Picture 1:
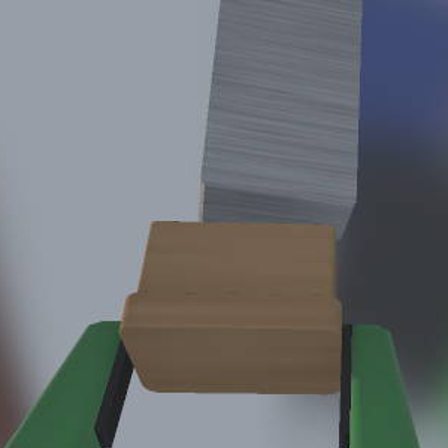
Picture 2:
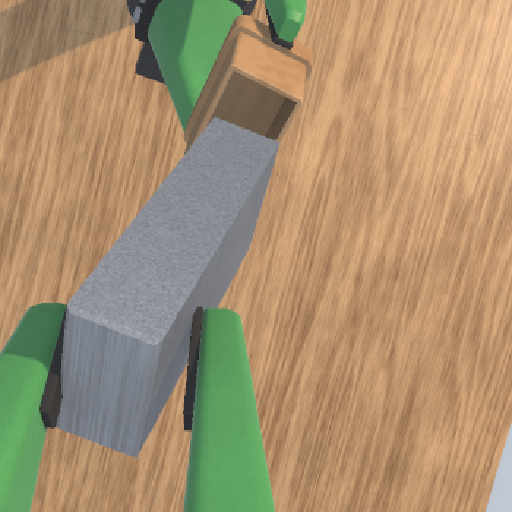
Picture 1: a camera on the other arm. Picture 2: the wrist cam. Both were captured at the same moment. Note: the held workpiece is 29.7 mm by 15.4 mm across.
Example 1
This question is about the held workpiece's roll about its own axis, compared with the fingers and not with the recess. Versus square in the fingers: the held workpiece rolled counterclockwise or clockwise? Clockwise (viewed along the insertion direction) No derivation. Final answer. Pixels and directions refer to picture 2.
Clockwise
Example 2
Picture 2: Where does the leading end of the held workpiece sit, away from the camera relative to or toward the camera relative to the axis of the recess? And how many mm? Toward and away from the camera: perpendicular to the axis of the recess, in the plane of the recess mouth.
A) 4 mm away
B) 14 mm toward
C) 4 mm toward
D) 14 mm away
A
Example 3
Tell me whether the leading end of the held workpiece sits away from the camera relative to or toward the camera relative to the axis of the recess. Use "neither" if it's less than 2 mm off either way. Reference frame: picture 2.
Away
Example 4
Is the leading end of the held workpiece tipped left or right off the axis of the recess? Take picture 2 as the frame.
Right
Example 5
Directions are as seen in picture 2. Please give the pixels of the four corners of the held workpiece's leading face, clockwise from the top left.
[218, 120], [276, 142], [247, 243], [195, 222]
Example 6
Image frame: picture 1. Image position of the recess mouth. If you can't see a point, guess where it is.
[248, 254]
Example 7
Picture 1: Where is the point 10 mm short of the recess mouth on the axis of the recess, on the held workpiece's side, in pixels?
[253, 215]
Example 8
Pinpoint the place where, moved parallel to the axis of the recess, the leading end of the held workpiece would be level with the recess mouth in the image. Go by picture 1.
[270, 262]
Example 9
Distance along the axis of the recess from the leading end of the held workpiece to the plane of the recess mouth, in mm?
12 mm
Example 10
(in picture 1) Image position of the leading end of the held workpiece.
[275, 214]
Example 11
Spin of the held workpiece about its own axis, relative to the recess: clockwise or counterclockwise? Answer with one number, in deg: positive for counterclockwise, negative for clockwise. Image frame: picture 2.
12
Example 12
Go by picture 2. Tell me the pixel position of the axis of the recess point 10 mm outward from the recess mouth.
[233, 162]
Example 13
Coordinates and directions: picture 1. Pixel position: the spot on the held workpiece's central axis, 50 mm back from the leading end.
[289, 17]
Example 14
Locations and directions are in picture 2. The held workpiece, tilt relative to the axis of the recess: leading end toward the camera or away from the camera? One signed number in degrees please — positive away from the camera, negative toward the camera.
2
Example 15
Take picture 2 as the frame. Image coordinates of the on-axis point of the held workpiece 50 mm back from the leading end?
[151, 313]
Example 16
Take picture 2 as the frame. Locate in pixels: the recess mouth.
[238, 139]
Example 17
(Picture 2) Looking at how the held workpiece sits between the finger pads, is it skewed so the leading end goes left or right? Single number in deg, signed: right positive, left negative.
16
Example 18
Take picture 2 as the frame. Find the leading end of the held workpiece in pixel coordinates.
[233, 185]
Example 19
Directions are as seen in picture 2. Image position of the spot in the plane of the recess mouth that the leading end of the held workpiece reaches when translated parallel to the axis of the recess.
[239, 156]
